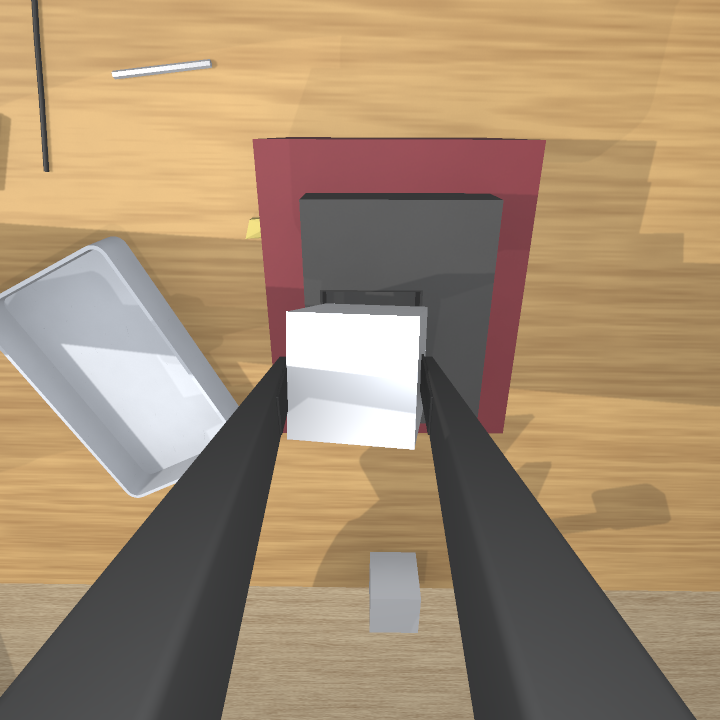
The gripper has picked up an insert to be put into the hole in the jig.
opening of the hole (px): (371, 338)
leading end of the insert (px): (374, 355)
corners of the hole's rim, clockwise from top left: (322, 292), (420, 292), (415, 380), (325, 379)
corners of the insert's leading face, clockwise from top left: (325, 303), (427, 306), (423, 408), (324, 401)
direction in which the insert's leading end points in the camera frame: [0.17, -0.17, 0.97]
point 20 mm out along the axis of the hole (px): (371, 356)
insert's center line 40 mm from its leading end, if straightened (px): (376, 405)
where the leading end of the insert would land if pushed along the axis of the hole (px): (373, 338)

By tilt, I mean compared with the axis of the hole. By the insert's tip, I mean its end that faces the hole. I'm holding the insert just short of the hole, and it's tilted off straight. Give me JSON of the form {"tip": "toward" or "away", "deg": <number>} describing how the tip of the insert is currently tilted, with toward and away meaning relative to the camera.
{"tip": "away", "deg": 16}

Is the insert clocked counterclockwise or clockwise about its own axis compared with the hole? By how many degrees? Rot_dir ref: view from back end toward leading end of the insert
0°

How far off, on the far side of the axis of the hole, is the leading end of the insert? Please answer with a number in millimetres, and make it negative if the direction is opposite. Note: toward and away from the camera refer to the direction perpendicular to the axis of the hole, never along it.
0.3

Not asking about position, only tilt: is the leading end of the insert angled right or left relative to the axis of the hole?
right

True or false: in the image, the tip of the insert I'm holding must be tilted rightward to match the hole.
False
